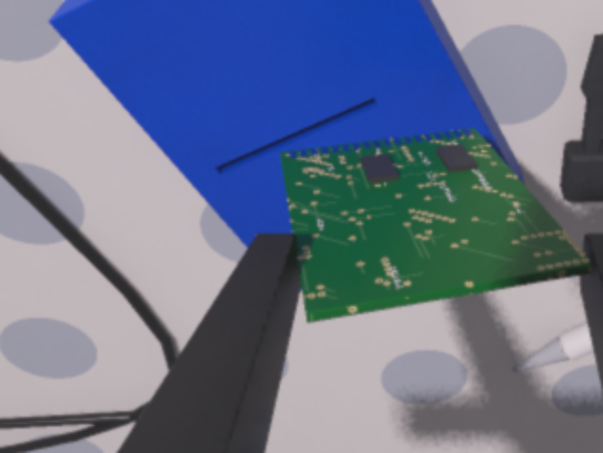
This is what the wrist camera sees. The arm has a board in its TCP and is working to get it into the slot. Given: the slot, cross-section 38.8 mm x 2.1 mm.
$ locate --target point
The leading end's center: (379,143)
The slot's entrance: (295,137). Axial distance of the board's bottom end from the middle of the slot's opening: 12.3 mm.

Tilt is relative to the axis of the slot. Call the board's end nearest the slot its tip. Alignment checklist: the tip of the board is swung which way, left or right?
left

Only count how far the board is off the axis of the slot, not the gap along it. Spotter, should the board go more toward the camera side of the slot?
No

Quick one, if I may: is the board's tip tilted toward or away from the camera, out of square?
Away

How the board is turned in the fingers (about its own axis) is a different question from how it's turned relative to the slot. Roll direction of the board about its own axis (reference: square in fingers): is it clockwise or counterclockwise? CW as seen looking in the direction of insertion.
Counterclockwise

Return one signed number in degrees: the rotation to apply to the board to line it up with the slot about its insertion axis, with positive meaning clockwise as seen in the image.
-26

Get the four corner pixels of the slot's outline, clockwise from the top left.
(214,167), (373,97), (378,105), (220,174)

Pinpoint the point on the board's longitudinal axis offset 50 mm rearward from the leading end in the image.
(445,271)

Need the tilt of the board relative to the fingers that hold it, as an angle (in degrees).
17 degrees

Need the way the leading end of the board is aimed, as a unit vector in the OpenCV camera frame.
[-0.25, -0.33, 0.91]

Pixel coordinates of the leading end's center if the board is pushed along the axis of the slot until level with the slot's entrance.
(380,108)

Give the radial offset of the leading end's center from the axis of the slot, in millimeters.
19.5 mm
